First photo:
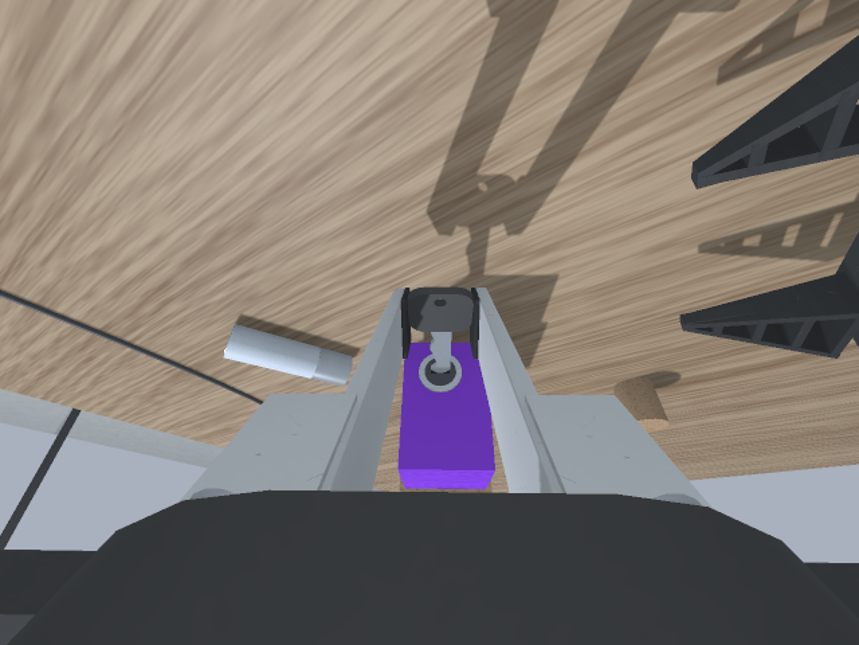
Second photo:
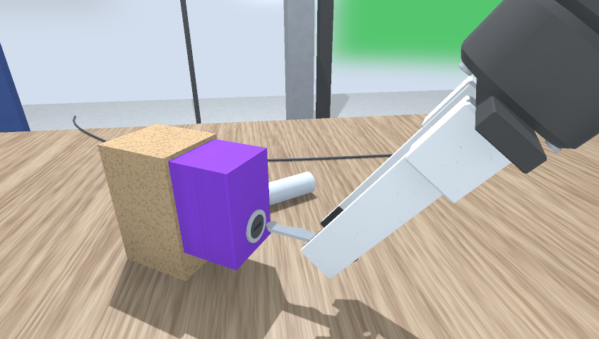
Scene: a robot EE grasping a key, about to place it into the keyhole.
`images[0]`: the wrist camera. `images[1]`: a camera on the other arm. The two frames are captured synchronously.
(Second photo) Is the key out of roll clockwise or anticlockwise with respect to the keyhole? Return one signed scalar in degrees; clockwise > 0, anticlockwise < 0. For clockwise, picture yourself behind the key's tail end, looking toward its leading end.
0
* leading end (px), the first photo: (440, 370)
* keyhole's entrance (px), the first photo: (440, 371)
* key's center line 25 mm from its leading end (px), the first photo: (440, 339)
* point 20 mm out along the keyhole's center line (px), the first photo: (440, 348)
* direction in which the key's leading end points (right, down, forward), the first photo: [0.02, 0.56, 0.83]
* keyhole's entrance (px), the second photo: (257, 226)
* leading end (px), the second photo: (267, 224)
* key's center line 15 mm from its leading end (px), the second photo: (291, 231)
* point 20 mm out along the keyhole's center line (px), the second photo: (289, 235)
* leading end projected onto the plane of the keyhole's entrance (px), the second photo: (257, 221)
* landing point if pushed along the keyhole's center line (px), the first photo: (440, 377)
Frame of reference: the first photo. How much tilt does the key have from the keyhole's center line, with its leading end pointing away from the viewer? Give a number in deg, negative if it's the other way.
0
